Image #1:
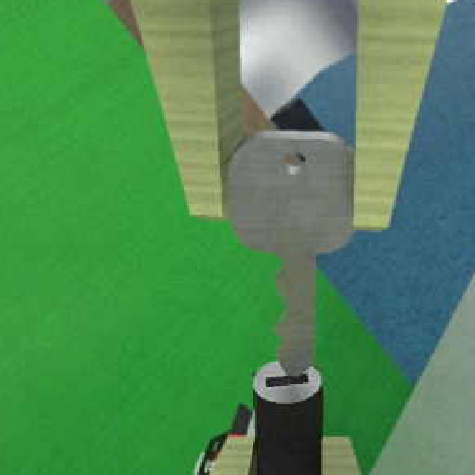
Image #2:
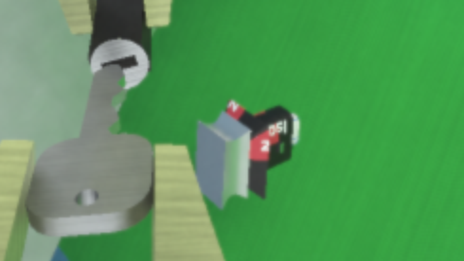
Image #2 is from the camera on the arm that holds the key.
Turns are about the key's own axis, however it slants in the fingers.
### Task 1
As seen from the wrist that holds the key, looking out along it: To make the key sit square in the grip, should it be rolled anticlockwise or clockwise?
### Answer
Clockwise
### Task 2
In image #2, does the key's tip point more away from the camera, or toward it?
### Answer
Away
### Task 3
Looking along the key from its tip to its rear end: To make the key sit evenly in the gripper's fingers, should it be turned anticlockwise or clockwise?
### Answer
Anticlockwise
